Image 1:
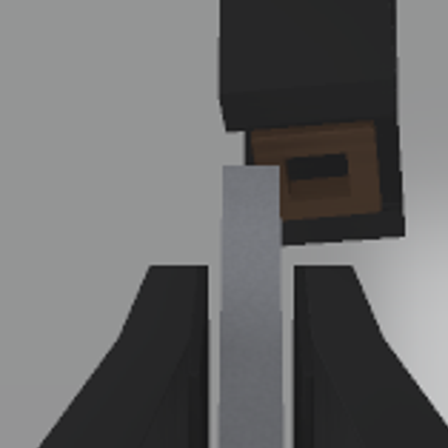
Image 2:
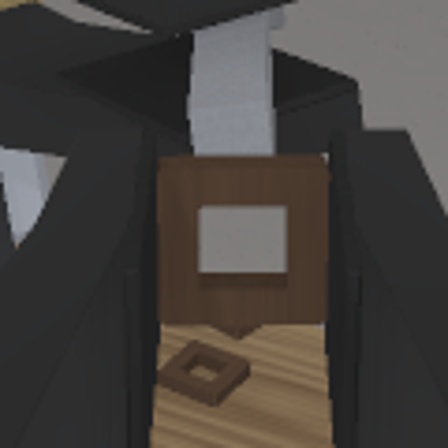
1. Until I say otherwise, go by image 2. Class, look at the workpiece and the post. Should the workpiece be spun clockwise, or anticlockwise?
anticlockwise

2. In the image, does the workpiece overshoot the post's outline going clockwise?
Yes.

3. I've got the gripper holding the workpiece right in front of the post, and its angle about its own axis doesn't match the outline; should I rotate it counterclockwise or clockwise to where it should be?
Rotate it 7° counterclockwise.

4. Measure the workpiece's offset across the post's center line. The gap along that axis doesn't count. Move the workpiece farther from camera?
No

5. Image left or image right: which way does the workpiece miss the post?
Image right
